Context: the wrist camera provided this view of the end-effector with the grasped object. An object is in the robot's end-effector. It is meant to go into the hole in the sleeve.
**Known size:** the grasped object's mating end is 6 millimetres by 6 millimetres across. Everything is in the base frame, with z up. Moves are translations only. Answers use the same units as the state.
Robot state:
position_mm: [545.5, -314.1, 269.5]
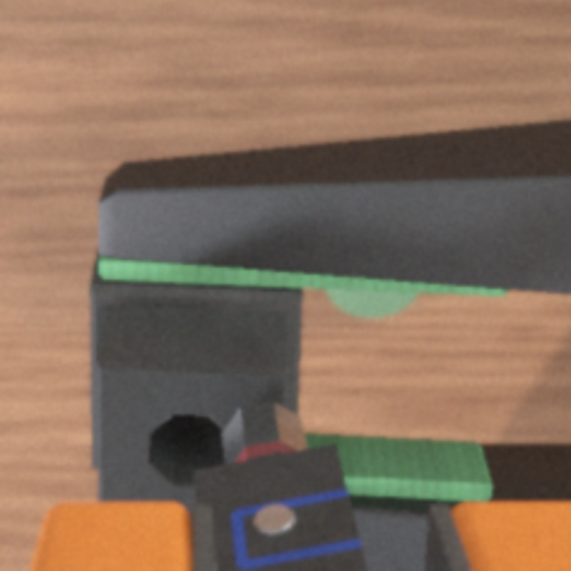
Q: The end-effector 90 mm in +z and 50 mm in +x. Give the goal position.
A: [595.5, -314.1, 359.5]
